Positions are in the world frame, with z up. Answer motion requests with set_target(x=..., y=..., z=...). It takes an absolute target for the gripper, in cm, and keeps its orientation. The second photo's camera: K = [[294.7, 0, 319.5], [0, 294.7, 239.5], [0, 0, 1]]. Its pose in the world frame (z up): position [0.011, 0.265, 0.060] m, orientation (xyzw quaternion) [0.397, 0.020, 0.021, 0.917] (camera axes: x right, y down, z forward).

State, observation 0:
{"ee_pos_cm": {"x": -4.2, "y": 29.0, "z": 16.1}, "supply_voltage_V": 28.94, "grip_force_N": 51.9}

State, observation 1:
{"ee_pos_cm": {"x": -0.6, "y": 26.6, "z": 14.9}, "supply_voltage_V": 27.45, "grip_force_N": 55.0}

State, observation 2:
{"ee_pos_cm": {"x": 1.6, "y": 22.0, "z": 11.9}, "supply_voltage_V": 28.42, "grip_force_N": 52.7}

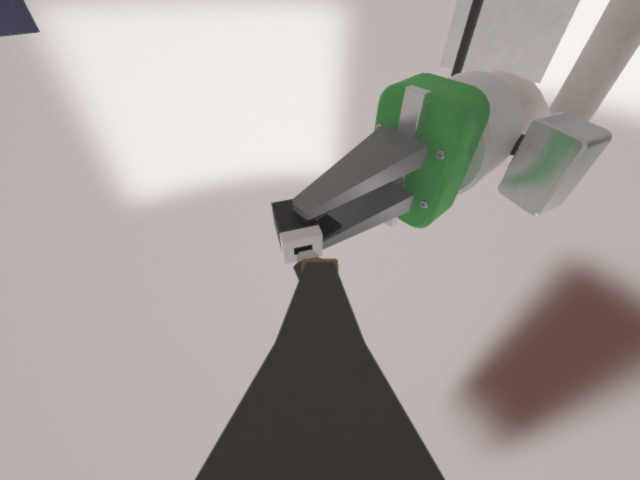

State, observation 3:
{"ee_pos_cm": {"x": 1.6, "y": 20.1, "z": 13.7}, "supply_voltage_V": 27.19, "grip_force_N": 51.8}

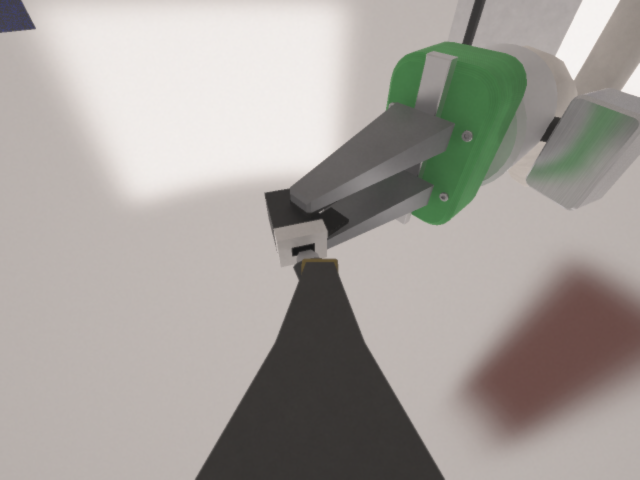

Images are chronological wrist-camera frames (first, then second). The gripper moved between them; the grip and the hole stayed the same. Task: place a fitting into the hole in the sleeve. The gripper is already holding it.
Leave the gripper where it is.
set_target(x=1.6, y=20.1, z=13.7)

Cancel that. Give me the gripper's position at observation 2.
{"x": 1.6, "y": 22.0, "z": 11.9}

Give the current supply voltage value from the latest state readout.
27.19 V
